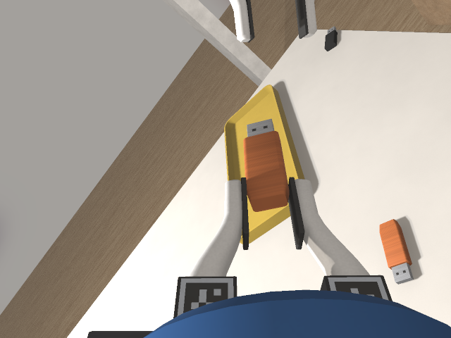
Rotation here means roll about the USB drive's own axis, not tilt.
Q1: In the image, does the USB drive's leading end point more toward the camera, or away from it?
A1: Away
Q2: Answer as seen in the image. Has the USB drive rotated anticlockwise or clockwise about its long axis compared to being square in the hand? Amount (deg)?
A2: Anticlockwise, 16°
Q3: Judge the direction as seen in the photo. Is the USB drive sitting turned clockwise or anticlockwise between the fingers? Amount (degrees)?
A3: Anticlockwise, 16°
